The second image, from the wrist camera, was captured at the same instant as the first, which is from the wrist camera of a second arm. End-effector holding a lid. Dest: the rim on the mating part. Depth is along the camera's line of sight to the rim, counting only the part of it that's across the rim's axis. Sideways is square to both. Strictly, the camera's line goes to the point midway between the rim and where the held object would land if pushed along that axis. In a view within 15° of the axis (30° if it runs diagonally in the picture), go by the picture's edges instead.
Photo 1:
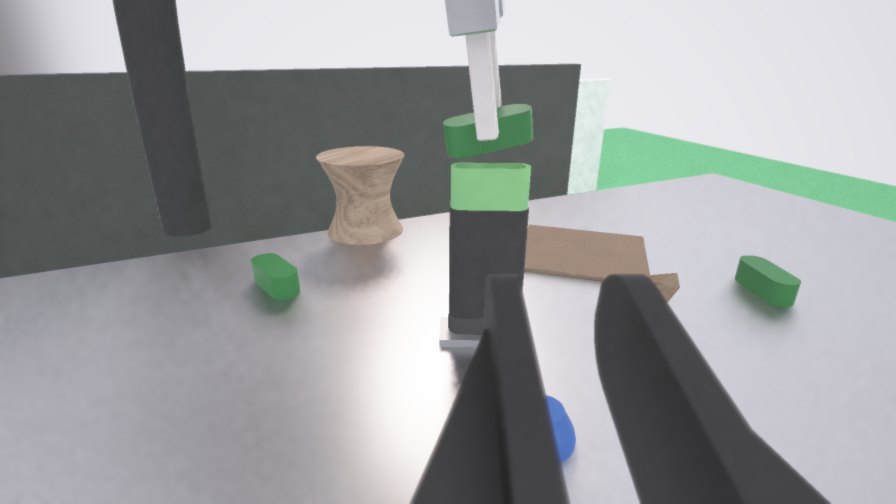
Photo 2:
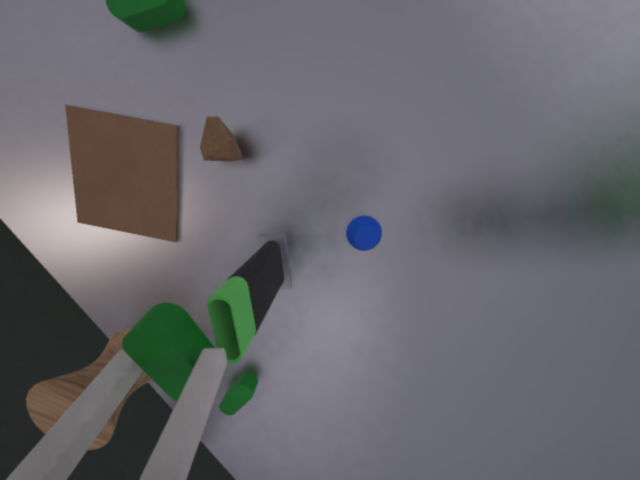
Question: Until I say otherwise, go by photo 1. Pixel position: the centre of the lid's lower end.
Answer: [490, 145]

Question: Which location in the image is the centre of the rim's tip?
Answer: [490, 165]

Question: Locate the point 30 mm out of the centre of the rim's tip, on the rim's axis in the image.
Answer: [493, 104]

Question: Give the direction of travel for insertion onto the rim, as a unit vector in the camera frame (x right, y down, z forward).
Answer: [-0.01, 0.92, 0.40]

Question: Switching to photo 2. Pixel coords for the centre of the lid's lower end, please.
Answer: [187, 339]

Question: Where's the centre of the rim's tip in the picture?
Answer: [224, 330]

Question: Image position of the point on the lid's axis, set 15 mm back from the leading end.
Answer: [171, 367]

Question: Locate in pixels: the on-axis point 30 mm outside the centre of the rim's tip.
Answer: [188, 379]

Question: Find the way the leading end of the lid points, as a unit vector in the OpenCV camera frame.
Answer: [-0.05, -0.39, 0.92]

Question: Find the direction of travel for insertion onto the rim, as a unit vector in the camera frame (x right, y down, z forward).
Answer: [0.08, -0.26, 0.96]

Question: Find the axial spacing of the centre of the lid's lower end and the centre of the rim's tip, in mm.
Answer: 7.0 mm

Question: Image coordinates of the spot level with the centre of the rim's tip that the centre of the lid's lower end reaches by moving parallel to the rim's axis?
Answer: [195, 330]

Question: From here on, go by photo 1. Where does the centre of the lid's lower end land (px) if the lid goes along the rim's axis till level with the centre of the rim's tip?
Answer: [490, 158]

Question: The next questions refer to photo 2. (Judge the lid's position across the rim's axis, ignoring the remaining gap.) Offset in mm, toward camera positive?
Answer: -10.6 mm

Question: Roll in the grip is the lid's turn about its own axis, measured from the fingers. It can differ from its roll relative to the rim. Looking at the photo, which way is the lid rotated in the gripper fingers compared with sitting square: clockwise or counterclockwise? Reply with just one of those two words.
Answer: counterclockwise

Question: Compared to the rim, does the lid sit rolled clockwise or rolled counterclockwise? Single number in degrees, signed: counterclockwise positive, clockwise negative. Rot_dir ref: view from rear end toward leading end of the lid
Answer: 16

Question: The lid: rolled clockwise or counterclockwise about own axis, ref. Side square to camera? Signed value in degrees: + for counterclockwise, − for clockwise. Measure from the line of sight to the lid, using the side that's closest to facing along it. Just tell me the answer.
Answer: -35

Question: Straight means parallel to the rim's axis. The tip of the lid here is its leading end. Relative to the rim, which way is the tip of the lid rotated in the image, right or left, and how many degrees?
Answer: Left, 11 degrees

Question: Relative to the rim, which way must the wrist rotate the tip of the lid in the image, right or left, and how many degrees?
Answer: Right, 11 degrees

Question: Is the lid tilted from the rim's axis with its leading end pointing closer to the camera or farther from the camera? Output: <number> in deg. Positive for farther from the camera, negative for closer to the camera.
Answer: -1
